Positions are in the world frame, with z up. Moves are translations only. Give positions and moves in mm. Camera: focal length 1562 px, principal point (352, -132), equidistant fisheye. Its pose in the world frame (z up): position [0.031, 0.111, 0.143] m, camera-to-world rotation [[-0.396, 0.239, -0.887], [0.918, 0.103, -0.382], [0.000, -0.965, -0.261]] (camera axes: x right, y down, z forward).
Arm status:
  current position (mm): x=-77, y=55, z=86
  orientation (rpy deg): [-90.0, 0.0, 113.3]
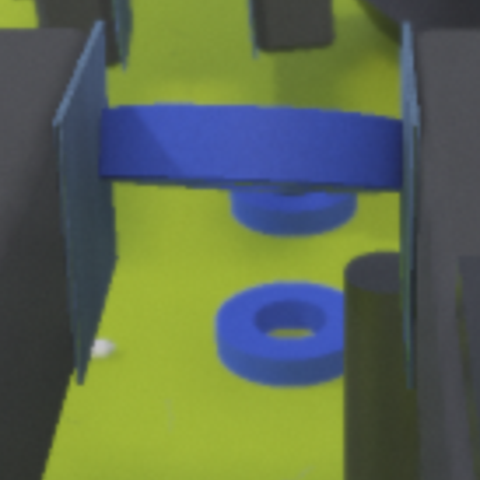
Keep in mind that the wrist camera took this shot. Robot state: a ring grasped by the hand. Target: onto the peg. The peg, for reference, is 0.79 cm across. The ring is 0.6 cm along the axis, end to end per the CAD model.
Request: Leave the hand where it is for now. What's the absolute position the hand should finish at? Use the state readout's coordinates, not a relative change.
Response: x=-77, y=55, z=86
